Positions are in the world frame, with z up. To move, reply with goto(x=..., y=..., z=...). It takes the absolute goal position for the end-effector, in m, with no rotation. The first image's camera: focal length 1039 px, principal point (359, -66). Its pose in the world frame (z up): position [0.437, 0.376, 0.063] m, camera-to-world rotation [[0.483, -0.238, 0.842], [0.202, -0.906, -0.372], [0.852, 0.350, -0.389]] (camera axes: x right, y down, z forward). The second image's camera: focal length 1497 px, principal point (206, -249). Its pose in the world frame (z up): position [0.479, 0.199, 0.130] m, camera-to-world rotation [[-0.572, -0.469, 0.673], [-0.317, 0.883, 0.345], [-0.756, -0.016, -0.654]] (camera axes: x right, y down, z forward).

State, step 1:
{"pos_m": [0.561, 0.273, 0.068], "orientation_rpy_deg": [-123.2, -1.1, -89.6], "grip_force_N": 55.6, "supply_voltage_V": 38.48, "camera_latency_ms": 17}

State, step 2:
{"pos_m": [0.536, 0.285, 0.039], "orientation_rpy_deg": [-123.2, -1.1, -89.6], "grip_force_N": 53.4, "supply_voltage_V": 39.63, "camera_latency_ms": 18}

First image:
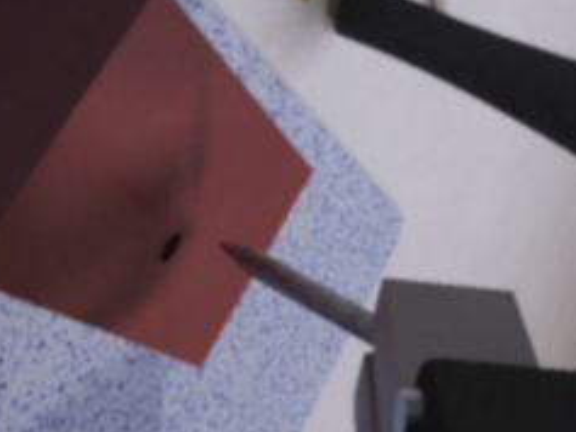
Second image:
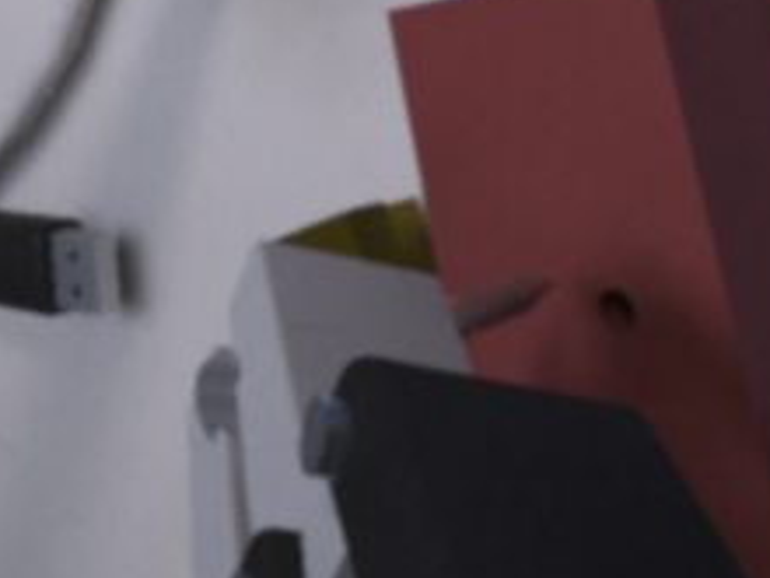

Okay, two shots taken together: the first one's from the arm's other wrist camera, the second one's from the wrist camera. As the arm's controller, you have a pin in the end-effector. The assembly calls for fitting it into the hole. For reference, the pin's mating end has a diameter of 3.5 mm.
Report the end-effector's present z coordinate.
0.039

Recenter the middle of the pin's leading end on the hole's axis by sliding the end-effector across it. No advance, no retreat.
goto(x=0.531, y=0.285, z=0.039)
